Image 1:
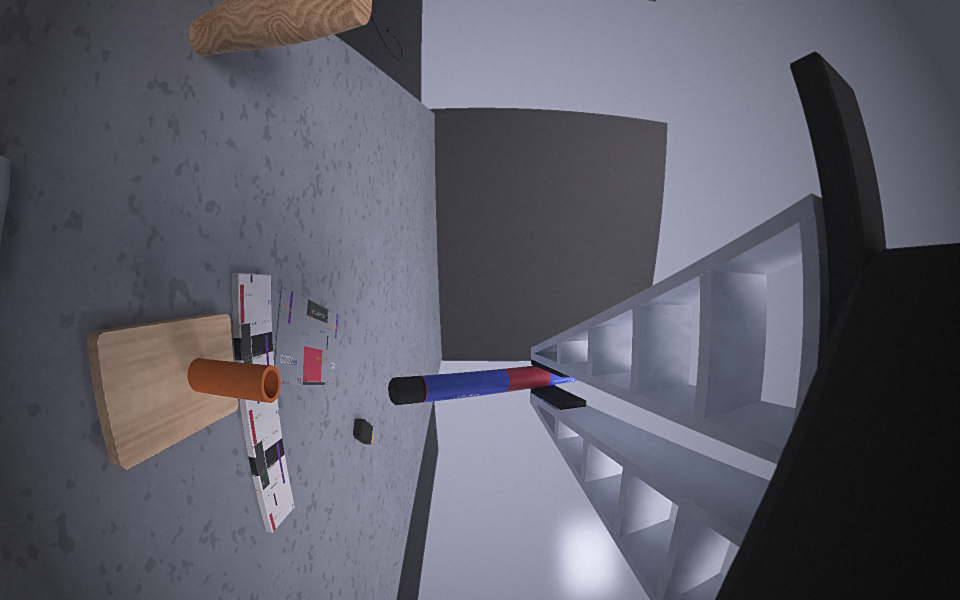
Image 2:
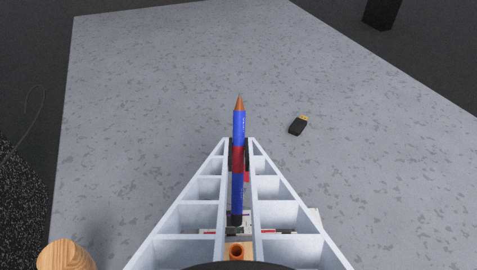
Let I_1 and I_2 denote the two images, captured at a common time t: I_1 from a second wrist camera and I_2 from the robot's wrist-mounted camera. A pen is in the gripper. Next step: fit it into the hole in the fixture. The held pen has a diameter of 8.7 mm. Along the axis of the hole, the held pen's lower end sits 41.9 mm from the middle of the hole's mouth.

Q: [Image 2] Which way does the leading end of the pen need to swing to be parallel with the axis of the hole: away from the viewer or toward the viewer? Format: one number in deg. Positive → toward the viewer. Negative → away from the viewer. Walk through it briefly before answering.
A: Leading end at [236, 224]
50 mm back along its center line: [238, 160]
If it were straight, that would be at [236, 185]
The difference has a component of 32.3 px away from the viewer
At about 1.18 px/mm, that's 32.3 / 1.18 = 27.4 mm
Its back end leans asin(27.4 / 50) = 33° that way, so its leading end points toward the viewer
Answer: -33
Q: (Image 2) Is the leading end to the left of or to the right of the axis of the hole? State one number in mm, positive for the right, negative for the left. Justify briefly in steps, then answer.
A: Leading end at [236, 224], hole at [236, 250]
Gap along the axis ≈ 41.9 mm
Pushed straight in, it lands at [236, 248]
Its miss has a component of 0.1 px to the left
Scale that way ≈ 1.17 px/mm
Offset = 0.1 / 1.17 = 0.1 mm
Answer: -0.1
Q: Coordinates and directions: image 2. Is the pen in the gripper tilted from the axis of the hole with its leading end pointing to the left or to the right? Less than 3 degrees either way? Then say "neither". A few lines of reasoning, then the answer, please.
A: Leading end at [236, 224]
50 mm back along its center line: [238, 160]
If it were straight, that would be at [236, 185]
The difference has a component of 1.8 px to the right
At about 1.49 px/mm, that's 1.8 / 1.49 = 1.2 mm
Its back end leans asin(1.2 / 50) = 1° that way, so its leading end points to the left
Answer: neither
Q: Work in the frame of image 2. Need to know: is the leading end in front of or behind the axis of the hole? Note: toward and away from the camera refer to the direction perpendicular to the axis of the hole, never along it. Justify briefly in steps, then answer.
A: Image 2: leading end at [236, 224], hole at [236, 250]
Image 1: leading end at [391, 391], hole at [271, 384]
Let g be the gap along the axis, d the offset away from image 2's camera, and s the offset to the right in image 2
s ≈ 0.0 mm
In image 2 it looks 18.1 mm out along the axis: 0.39 g + 0.92 d = 18.1
In image 1 it looks 36.5 mm out along the axis: 0.85 g + 0.52 d + 0.14 s = 36.5
Solving: g = 41.7 mm, d = 2.0 mm
Answer: Behind
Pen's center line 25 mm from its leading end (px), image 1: [462, 385]
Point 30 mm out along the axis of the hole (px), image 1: [353, 391]
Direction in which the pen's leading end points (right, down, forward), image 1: [-0.84, -0.03, -0.54]
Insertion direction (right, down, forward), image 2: [0.00, 0.72, 0.69]
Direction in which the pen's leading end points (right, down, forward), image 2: [-0.03, 0.98, 0.18]
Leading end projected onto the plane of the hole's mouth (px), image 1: [274, 382]
